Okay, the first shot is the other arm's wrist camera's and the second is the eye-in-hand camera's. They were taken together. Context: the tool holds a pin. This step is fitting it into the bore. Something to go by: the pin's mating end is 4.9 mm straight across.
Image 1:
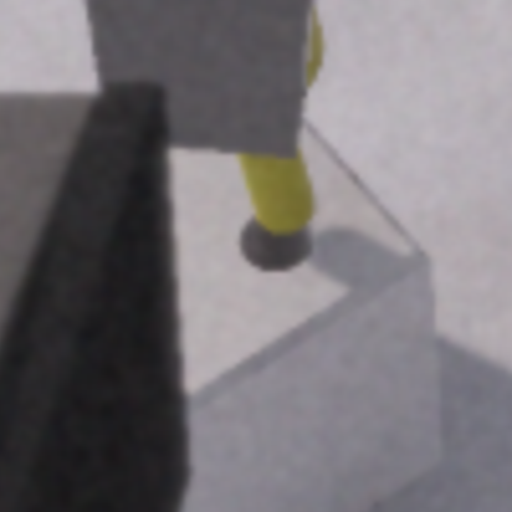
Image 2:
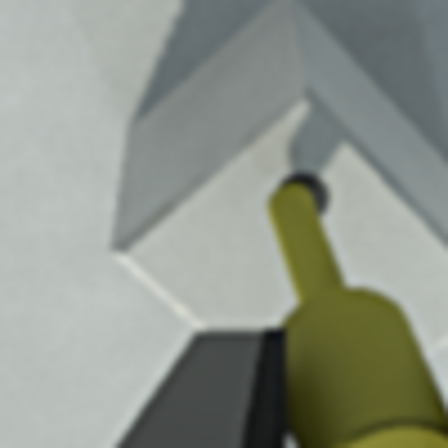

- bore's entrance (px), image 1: [276, 240]
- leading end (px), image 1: [285, 207]
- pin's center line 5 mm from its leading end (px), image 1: [277, 179]
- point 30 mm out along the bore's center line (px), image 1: [251, 20]
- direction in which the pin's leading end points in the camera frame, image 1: [0.03, 0.48, 0.88]
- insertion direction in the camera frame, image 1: [-0.04, 0.58, 0.81]
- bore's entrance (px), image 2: [302, 198]
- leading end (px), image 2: [289, 203]
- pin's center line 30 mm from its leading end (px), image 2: [351, 375]
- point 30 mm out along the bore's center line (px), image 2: [324, 350]
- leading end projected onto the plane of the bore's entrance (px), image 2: [287, 192]
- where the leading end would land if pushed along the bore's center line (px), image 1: [287, 224]
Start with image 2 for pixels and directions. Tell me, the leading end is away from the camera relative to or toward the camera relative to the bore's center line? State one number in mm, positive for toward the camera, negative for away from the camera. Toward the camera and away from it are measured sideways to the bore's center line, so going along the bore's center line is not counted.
0.9
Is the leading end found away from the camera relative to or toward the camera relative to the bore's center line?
toward
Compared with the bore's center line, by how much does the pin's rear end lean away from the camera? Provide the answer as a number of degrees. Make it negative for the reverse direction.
4
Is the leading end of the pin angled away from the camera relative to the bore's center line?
no
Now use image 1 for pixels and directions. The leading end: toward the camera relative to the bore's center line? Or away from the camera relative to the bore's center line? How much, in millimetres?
away, 1.4 mm
